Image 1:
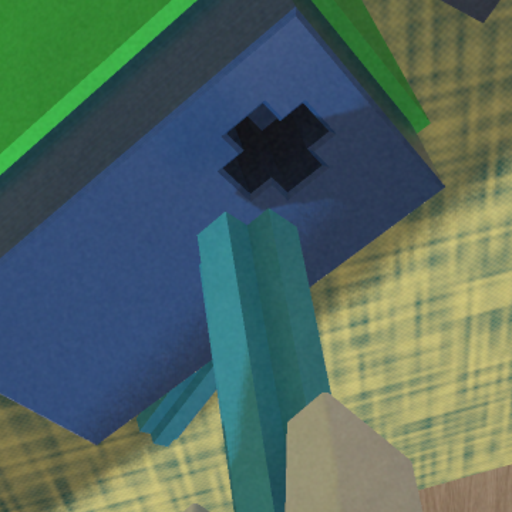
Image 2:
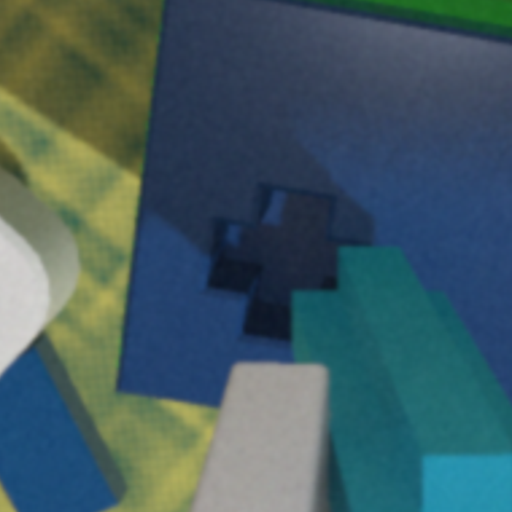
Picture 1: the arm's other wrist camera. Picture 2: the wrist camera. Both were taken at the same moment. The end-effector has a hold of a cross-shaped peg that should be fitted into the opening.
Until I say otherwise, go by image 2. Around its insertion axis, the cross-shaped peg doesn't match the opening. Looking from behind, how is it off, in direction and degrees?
Counter-clockwise by 8°

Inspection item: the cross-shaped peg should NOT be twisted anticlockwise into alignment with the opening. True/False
True

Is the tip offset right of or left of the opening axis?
Right

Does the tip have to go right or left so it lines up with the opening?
Left

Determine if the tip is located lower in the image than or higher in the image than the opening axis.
Lower

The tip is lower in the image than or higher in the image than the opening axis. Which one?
Lower

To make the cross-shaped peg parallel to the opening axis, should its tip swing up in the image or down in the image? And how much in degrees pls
1° down

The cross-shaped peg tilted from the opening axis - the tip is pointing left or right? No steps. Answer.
Left
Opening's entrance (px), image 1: (276, 152)
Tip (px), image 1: (247, 245)
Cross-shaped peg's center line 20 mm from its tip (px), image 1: (267, 361)
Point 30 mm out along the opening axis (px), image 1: (337, 297)
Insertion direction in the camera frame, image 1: [-0.28, -0.78, 0.56]
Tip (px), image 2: (368, 320)
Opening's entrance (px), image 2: (285, 268)
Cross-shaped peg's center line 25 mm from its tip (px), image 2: (399, 397)
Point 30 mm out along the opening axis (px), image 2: (252, 340)
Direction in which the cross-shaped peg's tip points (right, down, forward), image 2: [-0.17, -0.30, 0.94]
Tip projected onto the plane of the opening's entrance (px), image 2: (374, 291)
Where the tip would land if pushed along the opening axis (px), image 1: (226, 187)
